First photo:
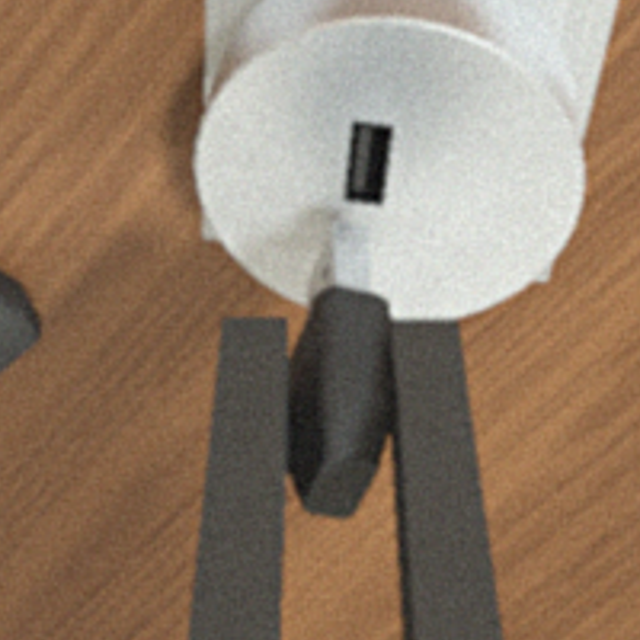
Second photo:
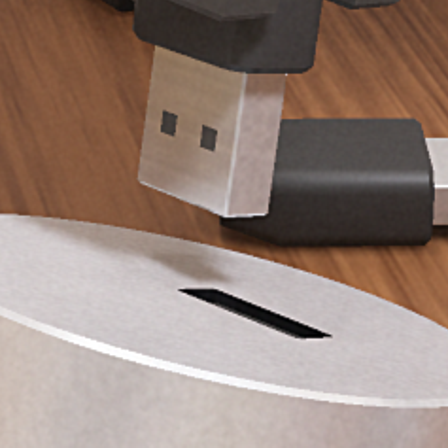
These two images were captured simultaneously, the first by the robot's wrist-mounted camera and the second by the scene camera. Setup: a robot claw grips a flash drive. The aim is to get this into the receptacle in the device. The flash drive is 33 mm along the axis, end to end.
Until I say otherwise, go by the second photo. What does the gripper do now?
Swing the flash drive's back end 6° right and 3° to the far side, pivoting on its tip. Turn it 13° counterclockwise, as seen from its back end. Shift the flash drive 6 mm right and 8 mm to the near side. Then slide it straight in.
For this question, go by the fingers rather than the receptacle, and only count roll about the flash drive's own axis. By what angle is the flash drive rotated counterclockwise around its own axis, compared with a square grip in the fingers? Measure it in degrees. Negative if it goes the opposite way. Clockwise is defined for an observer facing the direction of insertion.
-17
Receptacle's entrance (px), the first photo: (368, 164)
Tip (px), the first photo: (337, 255)
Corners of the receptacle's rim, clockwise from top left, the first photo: (351, 120), (394, 125), (383, 206), (342, 201)
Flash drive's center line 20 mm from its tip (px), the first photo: (338, 386)
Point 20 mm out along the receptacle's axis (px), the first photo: (354, 275)
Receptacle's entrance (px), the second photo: (254, 312)
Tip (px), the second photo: (201, 198)
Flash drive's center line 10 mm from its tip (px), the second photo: (217, 78)
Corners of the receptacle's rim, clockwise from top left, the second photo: (173, 289), (213, 287), (336, 337), (297, 339)
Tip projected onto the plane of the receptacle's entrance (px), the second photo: (181, 275)
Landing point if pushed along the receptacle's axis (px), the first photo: (342, 221)
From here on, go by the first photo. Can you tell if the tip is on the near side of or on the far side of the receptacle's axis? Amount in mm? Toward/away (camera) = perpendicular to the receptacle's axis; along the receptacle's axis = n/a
Far side, 10 mm
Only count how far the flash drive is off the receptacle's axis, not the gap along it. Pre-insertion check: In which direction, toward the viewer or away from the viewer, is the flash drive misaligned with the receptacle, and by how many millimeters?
Away from the viewer, 10 mm
